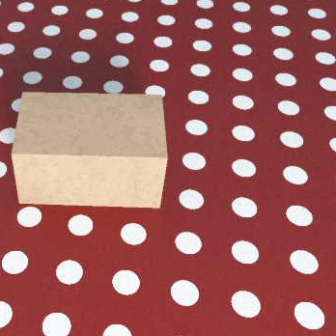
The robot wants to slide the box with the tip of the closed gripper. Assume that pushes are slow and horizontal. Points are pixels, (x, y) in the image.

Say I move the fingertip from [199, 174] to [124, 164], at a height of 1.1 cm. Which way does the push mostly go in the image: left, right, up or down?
left

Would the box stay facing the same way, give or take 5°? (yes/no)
yes
